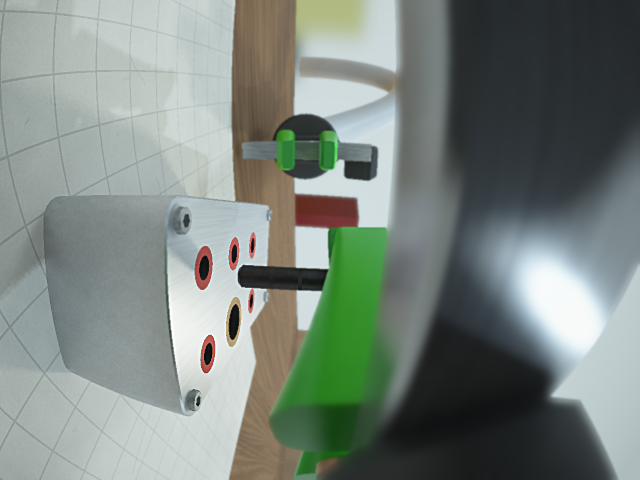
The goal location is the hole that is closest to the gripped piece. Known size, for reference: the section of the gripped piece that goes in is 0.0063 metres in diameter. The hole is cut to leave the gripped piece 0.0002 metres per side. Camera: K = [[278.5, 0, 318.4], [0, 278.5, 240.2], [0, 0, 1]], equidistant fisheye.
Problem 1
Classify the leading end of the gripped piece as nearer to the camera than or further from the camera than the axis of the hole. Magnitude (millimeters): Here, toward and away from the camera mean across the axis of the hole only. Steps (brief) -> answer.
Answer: Tip at (239, 275), hole at (204, 267)
Gap along the axis ≈ 8.8 mm
Pushed straight in, it lands at (210, 272)
Its miss has a component of 6.5 px further from the camera
Scale that way ≈ 1.39 px/mm
Offset = 6.5 / 1.39 = 4.7 mm
=> Further, 4.7 mm
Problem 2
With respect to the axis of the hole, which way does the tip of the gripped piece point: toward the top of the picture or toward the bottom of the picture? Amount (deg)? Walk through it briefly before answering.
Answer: Tip at (239, 275)
20 mm back along its center line: (311, 279)
If it were straight, that would be at (311, 282)
The difference has a component of 2.4 px toward the top of the picture
At about 3.69 px/mm, that's 2.4 / 3.69 = 0.7 mm
Its rear end leans asin(0.7 / 20) = 2° that way, so its tip points toward the bottom of the picture
=> Down, 2 degrees
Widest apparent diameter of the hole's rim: 25 px
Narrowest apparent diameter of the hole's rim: 10 px
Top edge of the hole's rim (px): (205, 255)
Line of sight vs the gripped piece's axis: 76 degrees
